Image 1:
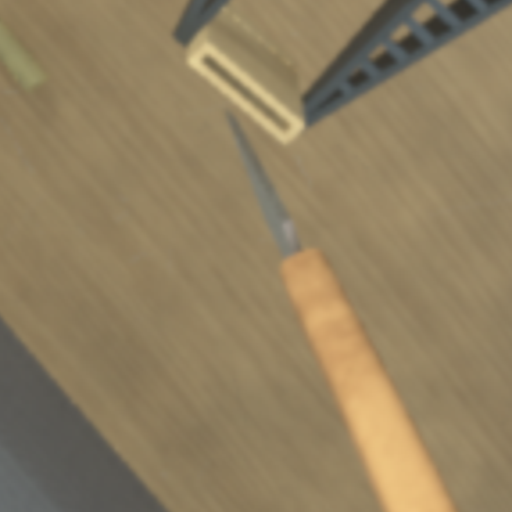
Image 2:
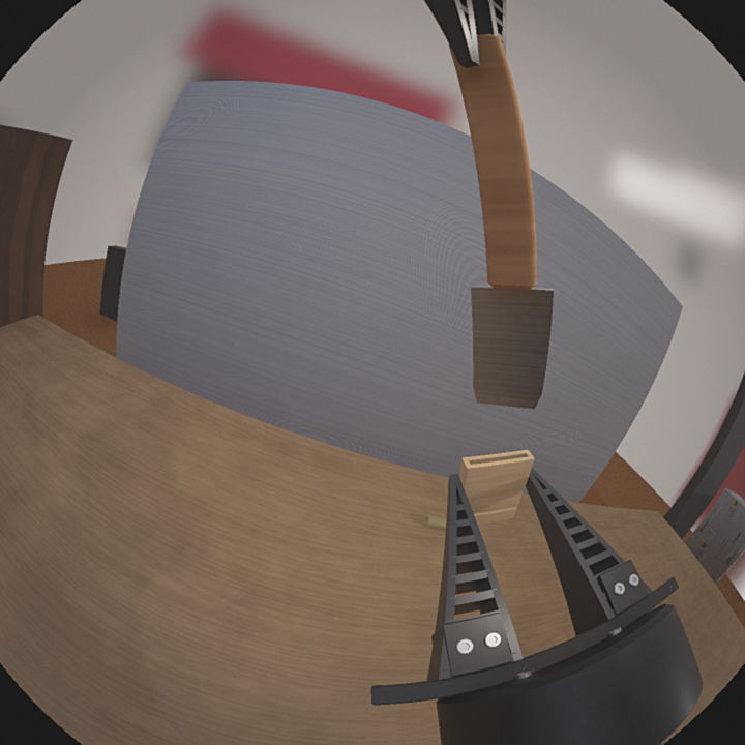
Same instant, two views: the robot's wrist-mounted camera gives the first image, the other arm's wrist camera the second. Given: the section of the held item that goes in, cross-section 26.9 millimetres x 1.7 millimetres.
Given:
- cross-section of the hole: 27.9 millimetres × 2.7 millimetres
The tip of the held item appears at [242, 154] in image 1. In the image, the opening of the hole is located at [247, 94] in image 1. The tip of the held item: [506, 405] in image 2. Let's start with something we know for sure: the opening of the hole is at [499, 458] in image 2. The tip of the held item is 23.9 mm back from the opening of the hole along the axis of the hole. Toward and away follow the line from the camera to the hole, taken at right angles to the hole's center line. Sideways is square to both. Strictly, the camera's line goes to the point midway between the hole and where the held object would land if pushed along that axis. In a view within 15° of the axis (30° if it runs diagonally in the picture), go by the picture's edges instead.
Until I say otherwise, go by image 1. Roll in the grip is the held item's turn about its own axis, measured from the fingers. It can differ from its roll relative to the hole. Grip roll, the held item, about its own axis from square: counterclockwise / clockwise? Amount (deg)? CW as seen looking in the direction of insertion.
Counterclockwise, 24 deg

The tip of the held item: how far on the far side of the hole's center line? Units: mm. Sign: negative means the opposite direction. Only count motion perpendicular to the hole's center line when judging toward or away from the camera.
3

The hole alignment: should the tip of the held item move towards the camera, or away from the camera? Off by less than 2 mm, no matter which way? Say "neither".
Towards

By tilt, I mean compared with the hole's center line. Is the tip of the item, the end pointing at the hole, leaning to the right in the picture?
No

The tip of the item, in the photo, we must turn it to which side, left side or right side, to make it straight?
right

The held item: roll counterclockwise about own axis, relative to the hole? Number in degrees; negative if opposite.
-29

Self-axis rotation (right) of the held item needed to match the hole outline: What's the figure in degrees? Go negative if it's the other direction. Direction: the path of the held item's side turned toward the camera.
-29
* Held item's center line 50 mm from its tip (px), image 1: [311, 289]
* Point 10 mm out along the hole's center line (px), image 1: [248, 113]
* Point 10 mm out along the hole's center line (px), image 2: [504, 439]
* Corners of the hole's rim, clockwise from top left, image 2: [468, 460], [526, 453], [528, 456], [470, 464]
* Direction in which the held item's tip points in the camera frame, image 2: [0.18, 0.84, 0.51]
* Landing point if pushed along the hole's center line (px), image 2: [495, 455]
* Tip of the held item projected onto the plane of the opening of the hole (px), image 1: [241, 104]
